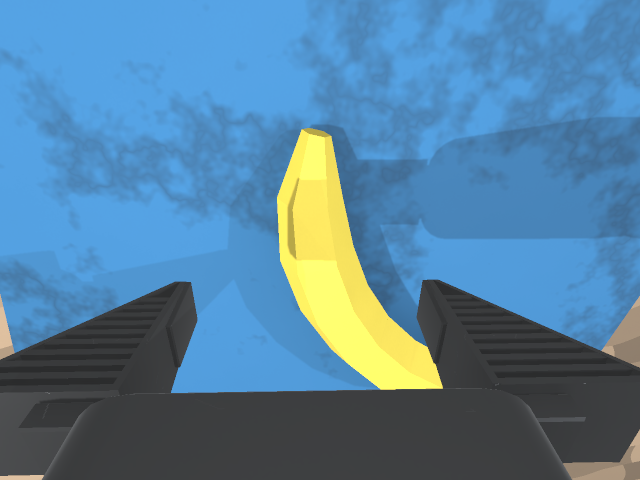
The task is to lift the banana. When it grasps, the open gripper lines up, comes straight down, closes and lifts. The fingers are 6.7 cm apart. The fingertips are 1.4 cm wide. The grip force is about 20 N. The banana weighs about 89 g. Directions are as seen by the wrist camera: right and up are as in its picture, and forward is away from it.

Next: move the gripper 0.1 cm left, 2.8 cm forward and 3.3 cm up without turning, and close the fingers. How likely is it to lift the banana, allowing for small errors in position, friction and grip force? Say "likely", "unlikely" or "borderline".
borderline
